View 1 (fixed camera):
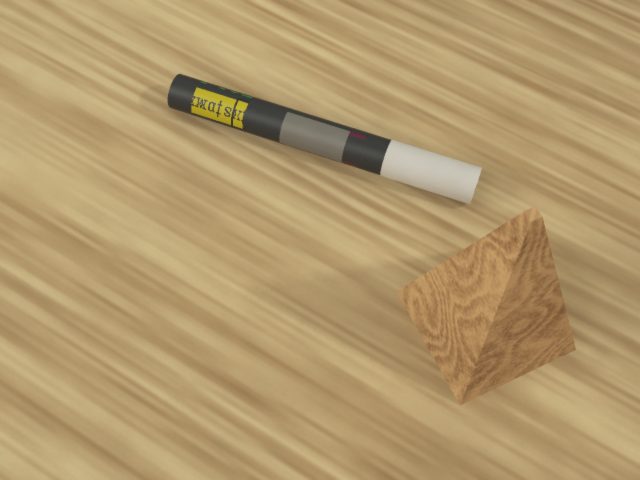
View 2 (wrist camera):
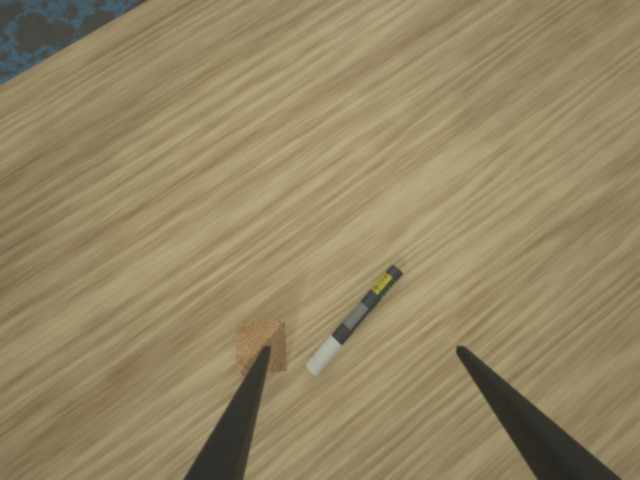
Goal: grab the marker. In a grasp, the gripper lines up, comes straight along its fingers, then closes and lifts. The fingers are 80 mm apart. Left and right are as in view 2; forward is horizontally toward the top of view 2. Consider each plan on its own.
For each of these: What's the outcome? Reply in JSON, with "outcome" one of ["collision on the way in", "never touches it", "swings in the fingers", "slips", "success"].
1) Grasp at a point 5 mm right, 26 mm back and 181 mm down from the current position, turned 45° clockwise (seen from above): {"outcome": "success"}
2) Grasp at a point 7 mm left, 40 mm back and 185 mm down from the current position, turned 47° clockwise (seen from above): {"outcome": "collision on the way in"}
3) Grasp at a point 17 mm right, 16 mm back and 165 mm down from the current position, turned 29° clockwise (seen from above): {"outcome": "never touches it"}
